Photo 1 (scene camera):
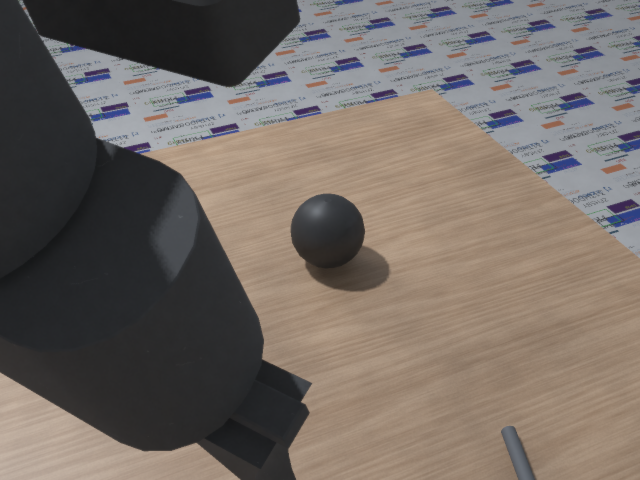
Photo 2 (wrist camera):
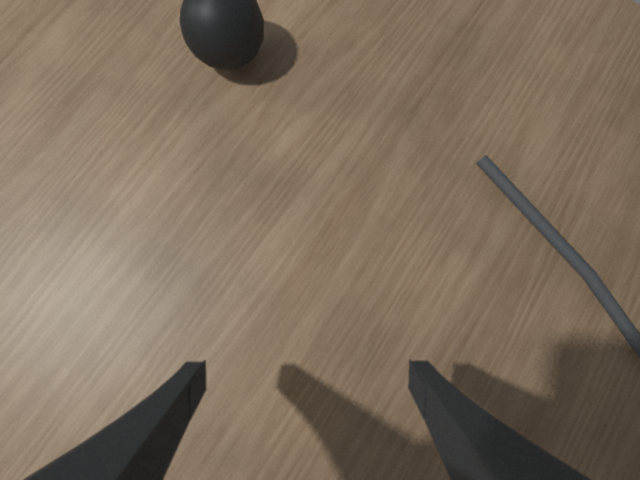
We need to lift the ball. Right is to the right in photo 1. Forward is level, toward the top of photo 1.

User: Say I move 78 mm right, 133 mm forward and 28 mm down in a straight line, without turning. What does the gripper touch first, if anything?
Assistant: The ball
